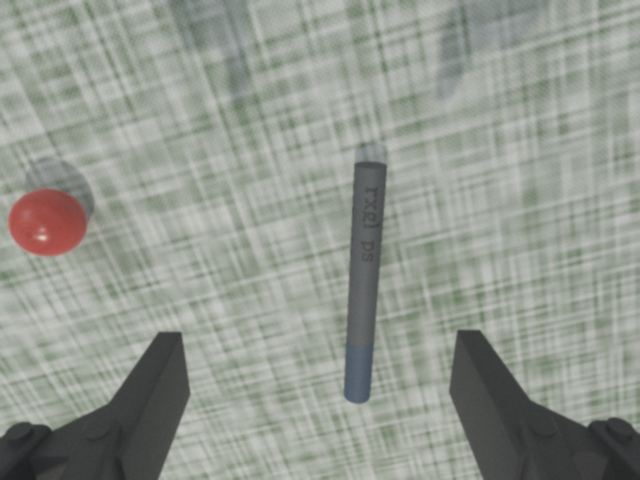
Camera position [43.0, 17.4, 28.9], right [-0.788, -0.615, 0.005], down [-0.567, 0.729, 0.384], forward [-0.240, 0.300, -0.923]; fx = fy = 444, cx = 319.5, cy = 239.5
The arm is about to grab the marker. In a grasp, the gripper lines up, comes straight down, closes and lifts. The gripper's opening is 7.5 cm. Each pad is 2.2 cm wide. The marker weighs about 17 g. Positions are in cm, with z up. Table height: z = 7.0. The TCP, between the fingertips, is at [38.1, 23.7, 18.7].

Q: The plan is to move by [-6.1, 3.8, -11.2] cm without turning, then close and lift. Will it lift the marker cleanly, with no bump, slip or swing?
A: Yes.

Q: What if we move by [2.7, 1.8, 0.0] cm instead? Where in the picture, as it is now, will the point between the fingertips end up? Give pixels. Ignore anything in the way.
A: [204, 355]

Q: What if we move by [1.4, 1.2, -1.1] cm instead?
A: [259, 342]

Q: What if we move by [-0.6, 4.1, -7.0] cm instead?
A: [274, 330]

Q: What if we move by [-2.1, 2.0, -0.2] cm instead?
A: [334, 434]

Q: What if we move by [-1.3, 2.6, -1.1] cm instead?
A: [302, 412]

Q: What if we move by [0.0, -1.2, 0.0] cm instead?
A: [347, 334]

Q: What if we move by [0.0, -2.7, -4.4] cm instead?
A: [365, 236]

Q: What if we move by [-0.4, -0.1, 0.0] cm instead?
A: [333, 368]
